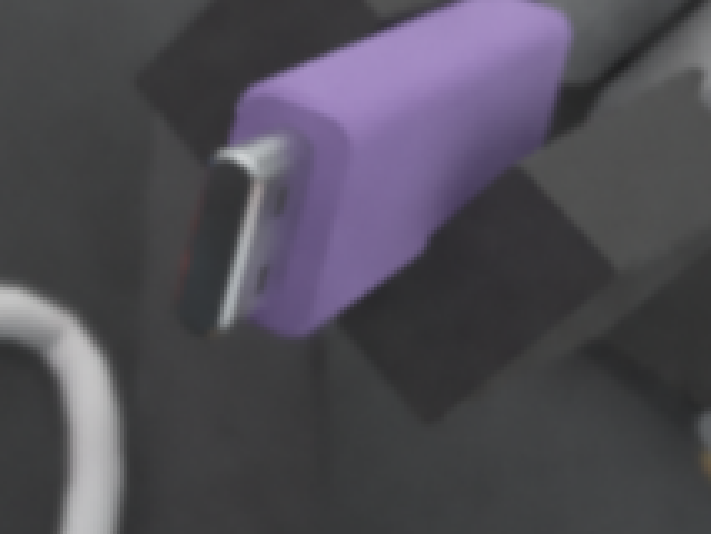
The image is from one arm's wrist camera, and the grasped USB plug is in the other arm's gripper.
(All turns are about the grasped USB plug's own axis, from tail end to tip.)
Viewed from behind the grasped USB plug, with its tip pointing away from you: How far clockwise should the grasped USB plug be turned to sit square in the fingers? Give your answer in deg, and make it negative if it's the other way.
-30.6

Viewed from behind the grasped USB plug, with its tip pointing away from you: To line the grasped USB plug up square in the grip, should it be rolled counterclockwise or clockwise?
Counterclockwise
